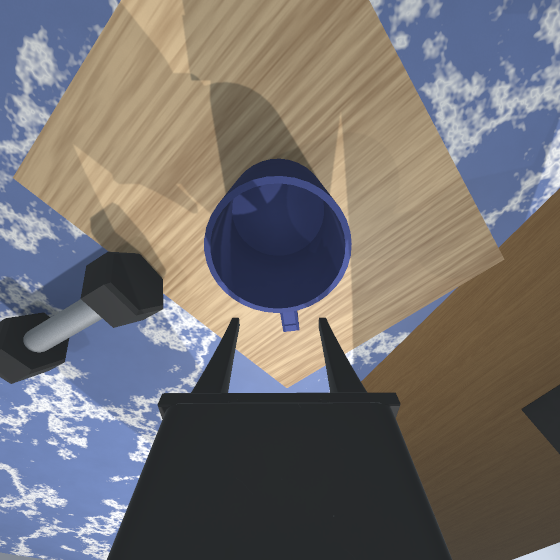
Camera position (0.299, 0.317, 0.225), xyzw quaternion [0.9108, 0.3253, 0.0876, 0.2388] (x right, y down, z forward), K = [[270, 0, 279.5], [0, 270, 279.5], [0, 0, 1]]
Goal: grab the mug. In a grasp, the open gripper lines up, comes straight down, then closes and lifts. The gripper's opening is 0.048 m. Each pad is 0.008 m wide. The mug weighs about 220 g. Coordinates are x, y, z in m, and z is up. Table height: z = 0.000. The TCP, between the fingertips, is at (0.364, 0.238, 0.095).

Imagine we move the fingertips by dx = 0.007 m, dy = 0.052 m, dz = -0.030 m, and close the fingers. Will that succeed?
Yes.
